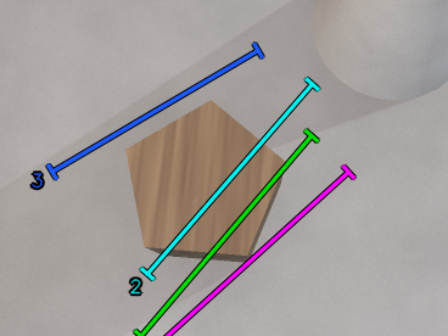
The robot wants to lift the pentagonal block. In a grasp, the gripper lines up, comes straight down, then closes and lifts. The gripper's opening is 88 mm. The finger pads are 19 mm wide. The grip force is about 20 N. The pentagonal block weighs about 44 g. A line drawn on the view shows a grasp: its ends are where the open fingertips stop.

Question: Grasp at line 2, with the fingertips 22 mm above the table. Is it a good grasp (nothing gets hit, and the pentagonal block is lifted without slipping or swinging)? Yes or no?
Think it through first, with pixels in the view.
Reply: Open fingertips: (147, 273) and (312, 84)
Way in: clear.
The fingers overlap it by 20 mm from their tips.
Width at the pads: 48 mm
Once gripped, the pads press on it head-on.
Weight: about 44 g
Center of mass: (207, 192), 4 mm horizontally from the middle of where it's gripped
The pads can hold that.
Answer: Yes
